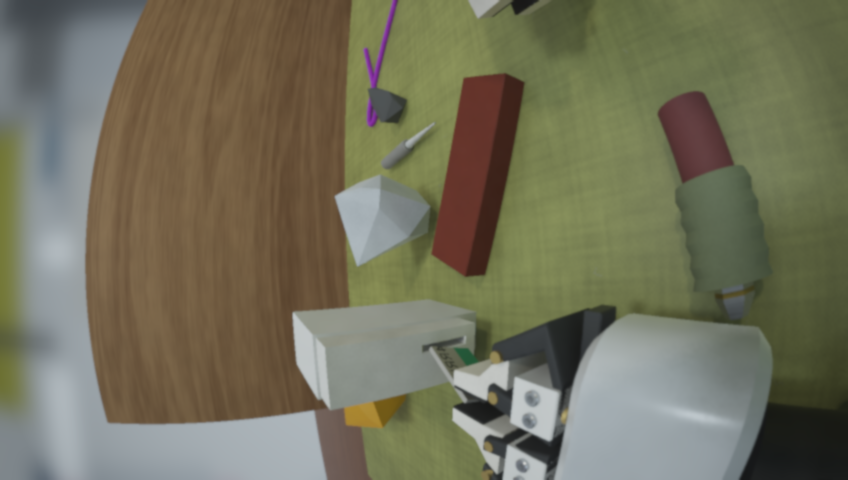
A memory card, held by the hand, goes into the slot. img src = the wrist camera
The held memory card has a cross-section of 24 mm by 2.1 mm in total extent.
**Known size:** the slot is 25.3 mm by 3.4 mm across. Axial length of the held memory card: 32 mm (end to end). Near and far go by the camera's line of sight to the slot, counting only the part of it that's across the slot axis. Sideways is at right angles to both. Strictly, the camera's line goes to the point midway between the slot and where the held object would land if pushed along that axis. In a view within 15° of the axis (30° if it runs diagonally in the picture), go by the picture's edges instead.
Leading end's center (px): (449, 348)
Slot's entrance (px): (444, 344)
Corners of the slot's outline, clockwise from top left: (423, 346), (464, 337), (464, 343), (423, 352)
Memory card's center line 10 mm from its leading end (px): (459, 363)
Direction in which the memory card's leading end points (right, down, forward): [-0.43, -0.46, 0.77]
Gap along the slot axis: 6.2 mm
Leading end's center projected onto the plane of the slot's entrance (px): (441, 345)
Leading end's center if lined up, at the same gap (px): (452, 348)
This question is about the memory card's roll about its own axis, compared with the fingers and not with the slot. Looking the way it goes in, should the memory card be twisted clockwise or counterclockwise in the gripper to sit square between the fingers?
It should be twisted counterclockwise in the gripper.
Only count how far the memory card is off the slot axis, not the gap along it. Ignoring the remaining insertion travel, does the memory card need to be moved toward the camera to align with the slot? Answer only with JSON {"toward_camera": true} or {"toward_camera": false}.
{"toward_camera": false}
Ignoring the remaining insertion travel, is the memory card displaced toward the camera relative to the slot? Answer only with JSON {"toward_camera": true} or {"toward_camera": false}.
{"toward_camera": true}
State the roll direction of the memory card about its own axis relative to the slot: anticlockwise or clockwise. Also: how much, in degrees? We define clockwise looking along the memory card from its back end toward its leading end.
Clockwise, 15°
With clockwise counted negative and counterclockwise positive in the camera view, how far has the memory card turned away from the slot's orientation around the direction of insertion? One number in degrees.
-15°
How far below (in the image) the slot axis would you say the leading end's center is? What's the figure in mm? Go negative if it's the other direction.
0.9
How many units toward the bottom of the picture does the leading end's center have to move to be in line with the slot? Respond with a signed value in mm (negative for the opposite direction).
-0.9
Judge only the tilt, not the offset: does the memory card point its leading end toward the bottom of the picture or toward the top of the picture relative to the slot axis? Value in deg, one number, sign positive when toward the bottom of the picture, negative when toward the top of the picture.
-26
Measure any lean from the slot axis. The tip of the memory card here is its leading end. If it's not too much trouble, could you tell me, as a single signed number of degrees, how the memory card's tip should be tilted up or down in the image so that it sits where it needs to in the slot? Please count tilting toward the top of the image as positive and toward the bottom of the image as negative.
-26°
